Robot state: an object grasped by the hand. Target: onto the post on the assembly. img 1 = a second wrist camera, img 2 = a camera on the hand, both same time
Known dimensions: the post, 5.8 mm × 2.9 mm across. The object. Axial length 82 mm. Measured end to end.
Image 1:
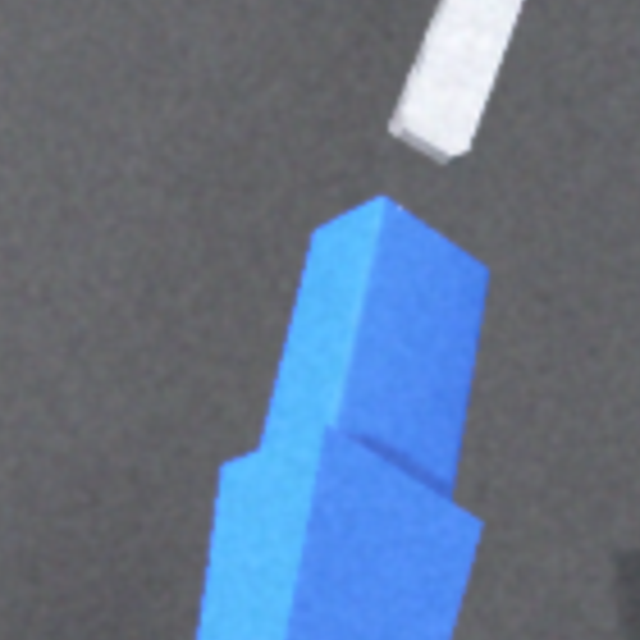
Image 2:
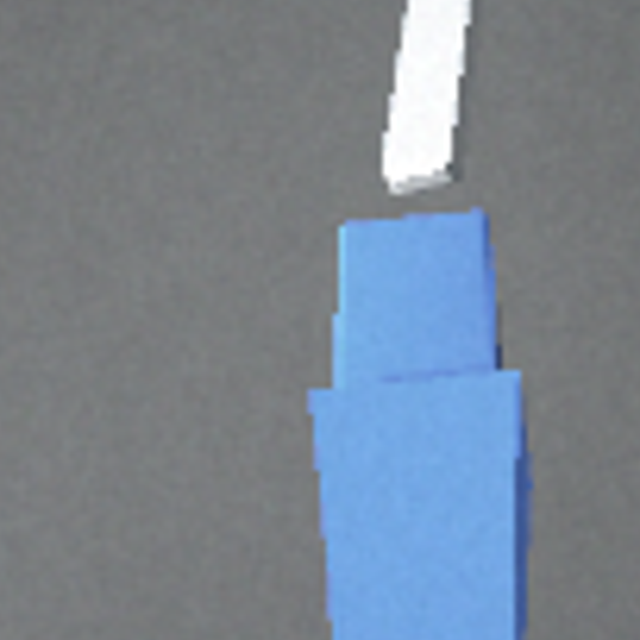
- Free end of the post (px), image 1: (424, 146)
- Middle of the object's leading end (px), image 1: (402, 249)
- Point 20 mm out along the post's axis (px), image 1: (339, 363)
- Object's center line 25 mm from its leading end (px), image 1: (333, 580)
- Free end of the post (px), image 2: (421, 180)
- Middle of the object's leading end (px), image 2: (418, 256)
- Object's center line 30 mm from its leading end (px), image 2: (427, 559)
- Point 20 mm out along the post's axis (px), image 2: (395, 367)
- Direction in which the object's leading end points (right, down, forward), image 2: [-0.13, -0.63, 0.77]
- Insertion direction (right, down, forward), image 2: [-0.01, -0.68, 0.73]
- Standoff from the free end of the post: 10 mm
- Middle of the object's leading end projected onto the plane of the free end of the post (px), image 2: (430, 170)
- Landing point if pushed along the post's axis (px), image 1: (440, 149)
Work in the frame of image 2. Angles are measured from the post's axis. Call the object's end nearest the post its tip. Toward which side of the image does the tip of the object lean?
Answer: Left
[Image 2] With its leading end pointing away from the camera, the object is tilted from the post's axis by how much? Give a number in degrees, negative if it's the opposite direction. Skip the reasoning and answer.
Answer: 5
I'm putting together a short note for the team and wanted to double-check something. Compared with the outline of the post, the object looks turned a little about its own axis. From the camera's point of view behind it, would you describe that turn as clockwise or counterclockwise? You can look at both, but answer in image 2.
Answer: Clockwise
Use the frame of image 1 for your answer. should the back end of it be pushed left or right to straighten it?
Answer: left
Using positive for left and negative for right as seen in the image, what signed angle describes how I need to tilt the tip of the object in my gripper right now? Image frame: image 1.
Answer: -8°
